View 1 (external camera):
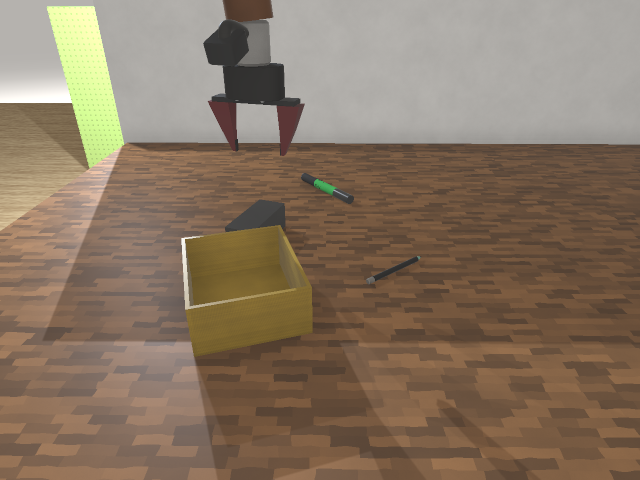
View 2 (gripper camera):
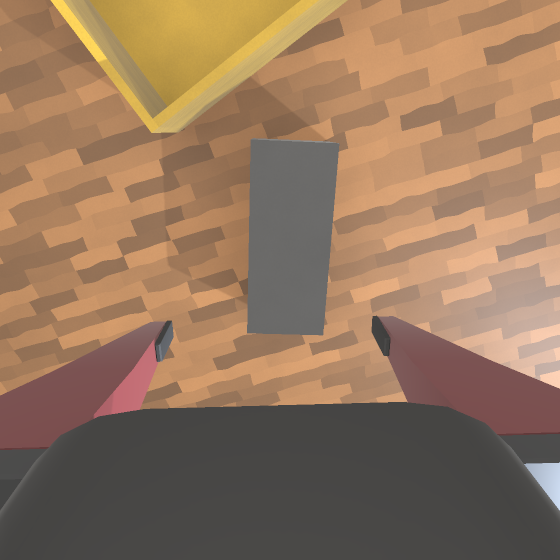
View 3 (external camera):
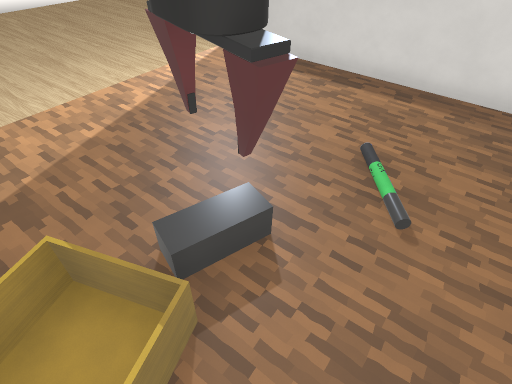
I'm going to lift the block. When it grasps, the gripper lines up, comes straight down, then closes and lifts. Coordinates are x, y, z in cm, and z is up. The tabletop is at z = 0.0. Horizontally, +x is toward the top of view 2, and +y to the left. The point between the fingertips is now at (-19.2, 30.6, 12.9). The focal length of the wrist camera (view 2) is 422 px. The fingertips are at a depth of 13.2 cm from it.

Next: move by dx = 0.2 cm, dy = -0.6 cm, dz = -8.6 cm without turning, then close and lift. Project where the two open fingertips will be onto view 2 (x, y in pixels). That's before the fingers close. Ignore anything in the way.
(221, 248) and (344, 246)

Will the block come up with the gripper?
No
